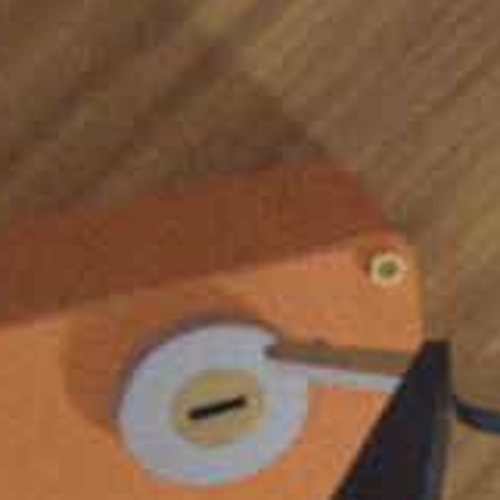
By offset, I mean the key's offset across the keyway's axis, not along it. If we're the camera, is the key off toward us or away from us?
toward us
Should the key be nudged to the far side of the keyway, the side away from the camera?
Yes
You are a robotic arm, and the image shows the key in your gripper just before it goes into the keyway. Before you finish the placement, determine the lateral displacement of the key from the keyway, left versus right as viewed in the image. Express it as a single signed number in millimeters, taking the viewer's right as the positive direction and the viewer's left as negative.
+9.9 mm
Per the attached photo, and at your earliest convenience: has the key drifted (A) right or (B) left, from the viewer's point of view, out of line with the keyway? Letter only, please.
A
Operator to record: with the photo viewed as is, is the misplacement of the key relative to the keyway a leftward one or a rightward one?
Rightward
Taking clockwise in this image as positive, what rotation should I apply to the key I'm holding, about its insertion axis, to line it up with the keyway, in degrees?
-6°
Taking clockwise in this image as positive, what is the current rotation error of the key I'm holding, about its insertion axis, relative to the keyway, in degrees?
+6°
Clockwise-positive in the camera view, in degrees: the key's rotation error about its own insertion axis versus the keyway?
6°
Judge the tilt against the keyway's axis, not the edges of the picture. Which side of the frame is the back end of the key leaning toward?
Right
